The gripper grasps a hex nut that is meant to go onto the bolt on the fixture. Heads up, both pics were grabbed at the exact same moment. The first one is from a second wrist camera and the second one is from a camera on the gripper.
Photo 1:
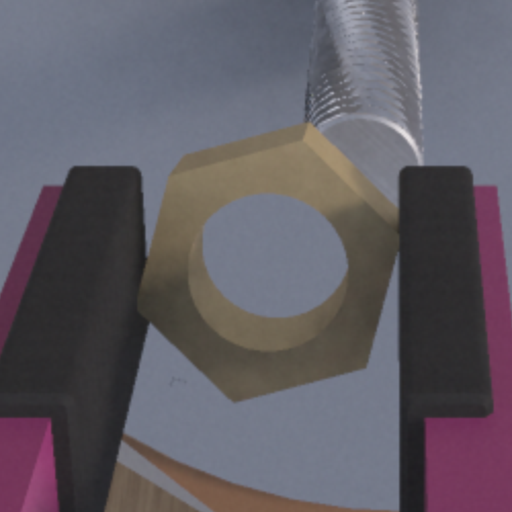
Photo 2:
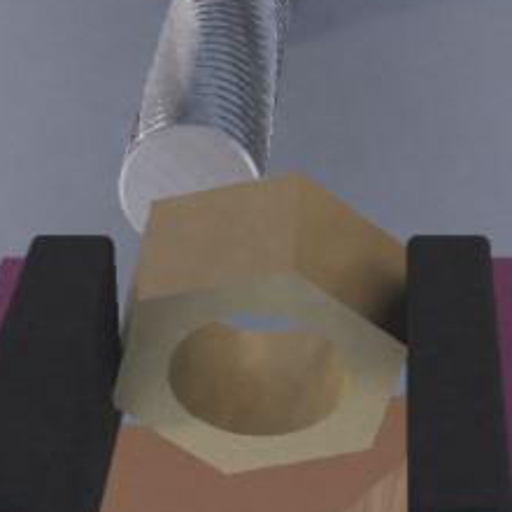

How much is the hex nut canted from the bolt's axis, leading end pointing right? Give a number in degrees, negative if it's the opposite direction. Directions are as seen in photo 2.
-3

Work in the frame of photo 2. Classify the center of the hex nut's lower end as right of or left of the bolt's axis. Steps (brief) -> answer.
Leading end at (265, 273), bolt at (190, 192)
Gap along the axis ≈ 13.7 mm
Pushed straight on, it lands at (275, 193)
Its miss has a component of 84.7 px right
Scale that way ≈ 12.37 px/mm
Offset = 84.7 / 12.37 = 6.8 mm
Answer: right

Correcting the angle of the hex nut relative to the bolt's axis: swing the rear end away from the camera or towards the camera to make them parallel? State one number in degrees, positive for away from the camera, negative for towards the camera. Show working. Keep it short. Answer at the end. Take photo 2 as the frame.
If it were straight, the hex nut would be seen about 29° from end-on
It's seen about 46° from end-on
Its rear end leans 46 - 29 = 17° away from the camera, so its leading end points towards the camera
Answer: -17

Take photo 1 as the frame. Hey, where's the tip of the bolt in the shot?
(360, 171)

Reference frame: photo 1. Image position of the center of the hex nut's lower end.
(276, 244)

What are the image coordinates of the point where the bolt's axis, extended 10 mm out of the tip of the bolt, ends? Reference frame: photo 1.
(358, 224)

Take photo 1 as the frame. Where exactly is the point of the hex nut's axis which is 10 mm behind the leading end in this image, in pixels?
(268, 272)

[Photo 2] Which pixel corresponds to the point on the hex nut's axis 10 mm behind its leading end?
(258, 375)

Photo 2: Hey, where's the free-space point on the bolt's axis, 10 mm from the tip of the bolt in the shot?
(177, 250)

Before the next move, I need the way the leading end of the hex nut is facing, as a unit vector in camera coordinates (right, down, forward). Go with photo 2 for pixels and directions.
[0.00, -0.64, 0.77]

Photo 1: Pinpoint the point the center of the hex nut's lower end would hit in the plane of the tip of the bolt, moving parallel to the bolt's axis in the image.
(285, 170)
